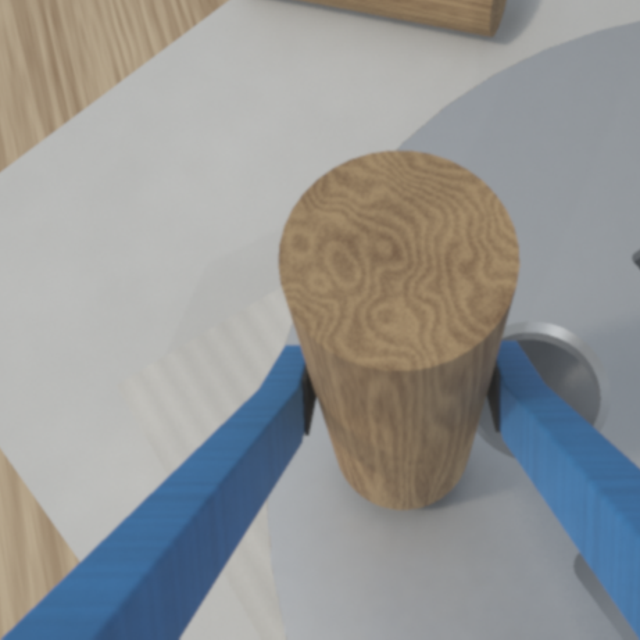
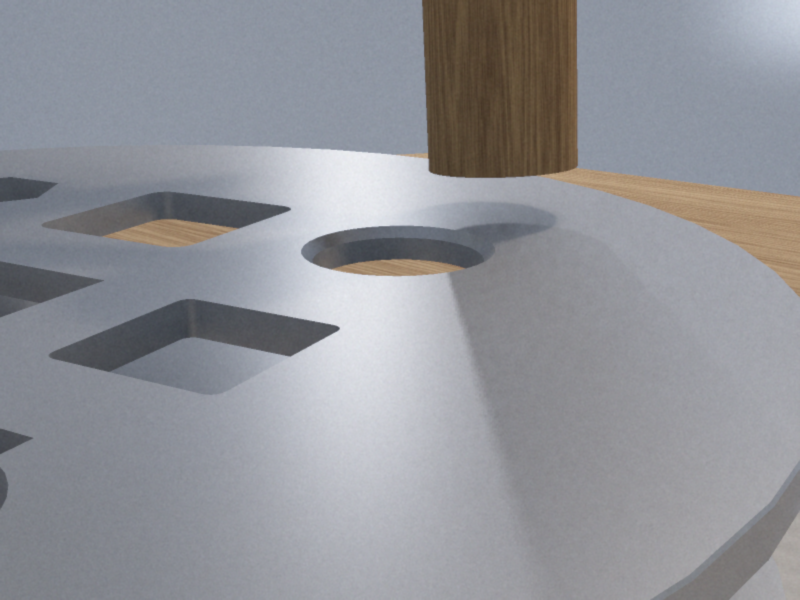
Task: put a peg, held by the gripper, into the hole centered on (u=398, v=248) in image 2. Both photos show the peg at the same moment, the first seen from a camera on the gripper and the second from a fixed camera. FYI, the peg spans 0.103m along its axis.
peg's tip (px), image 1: (402, 440)
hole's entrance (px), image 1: (535, 389)
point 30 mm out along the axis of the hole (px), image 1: (550, 340)
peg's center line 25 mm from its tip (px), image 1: (401, 412)
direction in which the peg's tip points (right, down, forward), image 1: [0.03, 0.40, 0.92]
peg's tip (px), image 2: (502, 167)
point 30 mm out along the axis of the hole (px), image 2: (396, 84)
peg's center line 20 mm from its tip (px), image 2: (500, 69)
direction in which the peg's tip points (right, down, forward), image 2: [0.04, 0.97, 0.24]
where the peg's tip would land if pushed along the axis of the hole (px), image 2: (501, 213)
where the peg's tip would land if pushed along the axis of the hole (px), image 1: (402, 453)

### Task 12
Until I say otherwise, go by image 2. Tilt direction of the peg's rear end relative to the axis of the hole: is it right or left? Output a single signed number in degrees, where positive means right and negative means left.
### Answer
-2.4

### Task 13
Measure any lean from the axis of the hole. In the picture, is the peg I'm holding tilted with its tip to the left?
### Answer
No

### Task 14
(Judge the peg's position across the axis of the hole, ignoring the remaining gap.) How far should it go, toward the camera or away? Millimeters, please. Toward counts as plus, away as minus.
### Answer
+29 mm

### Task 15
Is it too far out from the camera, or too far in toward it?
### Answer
Too far out from the camera, 29 mm.

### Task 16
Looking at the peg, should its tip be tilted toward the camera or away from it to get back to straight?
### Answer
away
